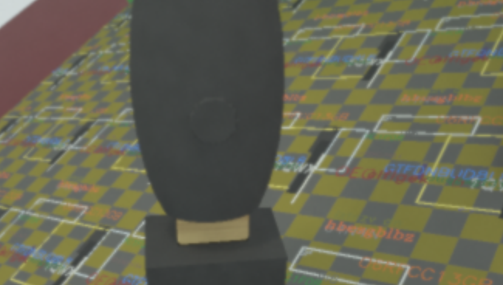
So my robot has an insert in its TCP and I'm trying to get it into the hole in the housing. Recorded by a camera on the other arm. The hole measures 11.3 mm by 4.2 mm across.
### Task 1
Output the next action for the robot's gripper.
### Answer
It's lined up and straight, so slide it straight in.

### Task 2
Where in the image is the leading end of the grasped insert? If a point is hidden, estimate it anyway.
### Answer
(212, 234)

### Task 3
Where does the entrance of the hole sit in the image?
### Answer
(212, 235)

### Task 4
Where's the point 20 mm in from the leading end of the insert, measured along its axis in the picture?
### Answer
(208, 112)

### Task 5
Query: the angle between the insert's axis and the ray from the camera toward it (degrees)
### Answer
55.2

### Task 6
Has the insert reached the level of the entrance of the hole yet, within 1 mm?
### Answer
Yes

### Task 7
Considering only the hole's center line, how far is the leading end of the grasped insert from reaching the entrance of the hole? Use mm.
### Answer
0 mm

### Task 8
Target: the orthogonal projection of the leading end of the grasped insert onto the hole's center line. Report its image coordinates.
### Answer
(212, 234)

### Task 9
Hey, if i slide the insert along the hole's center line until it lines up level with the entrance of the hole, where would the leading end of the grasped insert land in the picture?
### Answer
(212, 235)

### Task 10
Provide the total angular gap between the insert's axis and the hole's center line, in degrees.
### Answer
0.0
